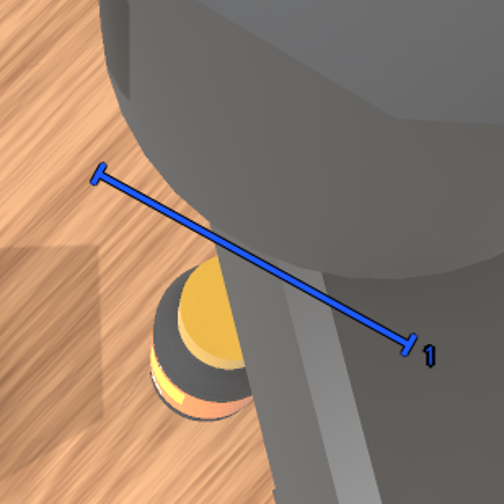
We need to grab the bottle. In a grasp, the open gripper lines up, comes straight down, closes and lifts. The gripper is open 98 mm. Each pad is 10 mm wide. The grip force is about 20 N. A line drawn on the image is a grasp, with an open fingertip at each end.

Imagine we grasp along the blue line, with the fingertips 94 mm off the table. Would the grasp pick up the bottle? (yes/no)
no
